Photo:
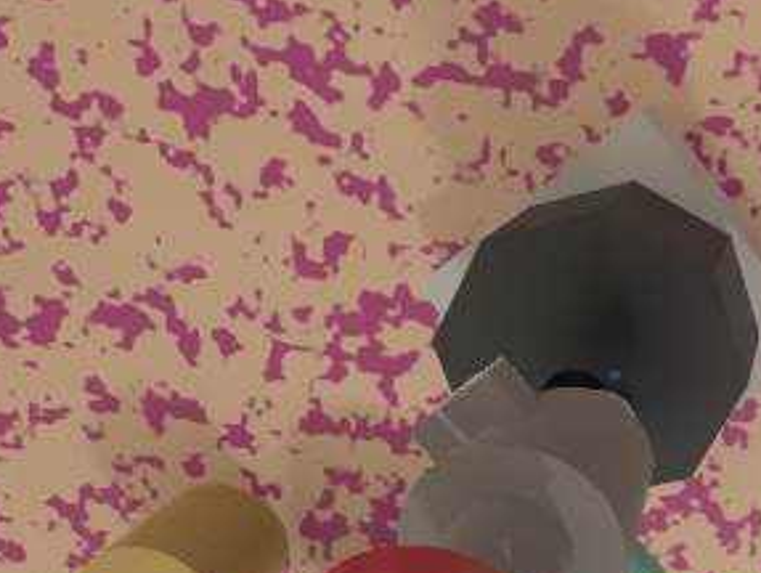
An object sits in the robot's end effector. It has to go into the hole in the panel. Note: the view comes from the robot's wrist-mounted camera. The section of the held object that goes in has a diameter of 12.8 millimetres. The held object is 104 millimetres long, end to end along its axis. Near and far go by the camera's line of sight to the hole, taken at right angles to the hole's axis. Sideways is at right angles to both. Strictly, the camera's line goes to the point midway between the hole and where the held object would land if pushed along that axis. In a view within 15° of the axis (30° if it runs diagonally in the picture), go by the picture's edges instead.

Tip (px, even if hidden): (603, 421)
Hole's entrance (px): (576, 403)
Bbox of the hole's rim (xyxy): [539, 369, 612, 436]
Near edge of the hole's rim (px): (593, 374)
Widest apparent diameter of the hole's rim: 74 px
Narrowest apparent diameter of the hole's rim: 65 px
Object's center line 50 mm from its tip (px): (505, 561)
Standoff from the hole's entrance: 2.1 mm
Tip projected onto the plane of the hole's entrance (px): (605, 416)
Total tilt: 3°
